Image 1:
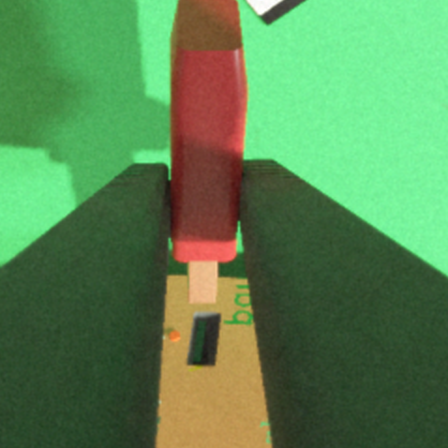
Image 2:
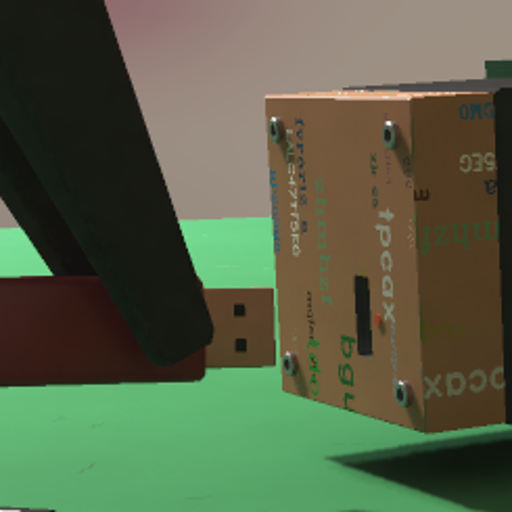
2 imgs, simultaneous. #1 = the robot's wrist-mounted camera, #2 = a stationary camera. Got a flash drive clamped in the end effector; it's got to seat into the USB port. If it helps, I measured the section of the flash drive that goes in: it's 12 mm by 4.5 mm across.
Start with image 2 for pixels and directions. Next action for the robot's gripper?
Tilt the flash drive's rear end 5° down in the image and 3° towards the camera, pivoting on its tip. Turn it 8° clockwise, as seen from its rear end. Then guide it straight in.
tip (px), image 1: [201, 275]
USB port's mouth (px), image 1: [204, 338]
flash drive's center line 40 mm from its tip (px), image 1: [207, 78]
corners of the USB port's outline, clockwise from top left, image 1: [194, 311], [221, 312], [215, 367], [185, 365]
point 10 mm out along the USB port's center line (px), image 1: [202, 300]
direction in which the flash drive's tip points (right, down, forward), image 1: [-0.04, 0.72, 0.69]
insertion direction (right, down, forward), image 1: [0.02, 0.78, 0.63]
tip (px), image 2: [270, 327]
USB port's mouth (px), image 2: [363, 316]
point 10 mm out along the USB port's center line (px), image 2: [305, 323]
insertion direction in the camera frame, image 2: [0.89, -0.14, 0.44]
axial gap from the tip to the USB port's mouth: 16 mm
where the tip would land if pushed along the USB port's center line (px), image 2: [363, 317]
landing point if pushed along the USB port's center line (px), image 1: [204, 338]

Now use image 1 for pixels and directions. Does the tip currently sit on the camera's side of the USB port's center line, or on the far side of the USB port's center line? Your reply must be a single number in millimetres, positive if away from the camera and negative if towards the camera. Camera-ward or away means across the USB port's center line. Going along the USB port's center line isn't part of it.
0
